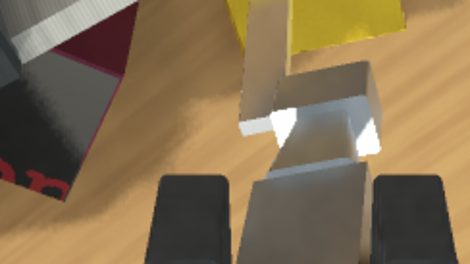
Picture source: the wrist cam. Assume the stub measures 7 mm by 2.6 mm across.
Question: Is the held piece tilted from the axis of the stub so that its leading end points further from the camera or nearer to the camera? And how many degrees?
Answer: Further, 7°

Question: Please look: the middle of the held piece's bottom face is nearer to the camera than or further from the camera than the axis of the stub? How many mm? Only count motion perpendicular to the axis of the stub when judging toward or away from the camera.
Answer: Nearer, 7 mm

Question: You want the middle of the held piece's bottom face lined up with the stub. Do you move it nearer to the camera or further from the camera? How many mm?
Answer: Further, 7 mm

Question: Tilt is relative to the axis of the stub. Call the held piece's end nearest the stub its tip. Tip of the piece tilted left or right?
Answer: Right

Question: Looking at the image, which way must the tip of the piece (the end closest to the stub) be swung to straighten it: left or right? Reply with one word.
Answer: left

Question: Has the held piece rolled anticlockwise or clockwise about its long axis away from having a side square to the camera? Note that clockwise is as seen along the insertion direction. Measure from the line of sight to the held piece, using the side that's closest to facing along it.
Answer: Anticlockwise
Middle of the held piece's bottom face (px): (330, 95)
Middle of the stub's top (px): (263, 124)
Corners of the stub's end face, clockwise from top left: (238, 122), (283, 113), (288, 127), (243, 136)
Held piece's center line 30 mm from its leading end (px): (314, 212)
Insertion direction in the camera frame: [0.02, -0.71, 0.70]
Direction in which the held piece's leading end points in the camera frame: [0.09, -0.61, 0.78]
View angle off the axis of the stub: 37°
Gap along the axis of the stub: 2 mm
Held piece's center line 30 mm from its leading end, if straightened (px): (330, 236)
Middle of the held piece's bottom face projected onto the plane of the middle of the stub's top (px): (330, 85)
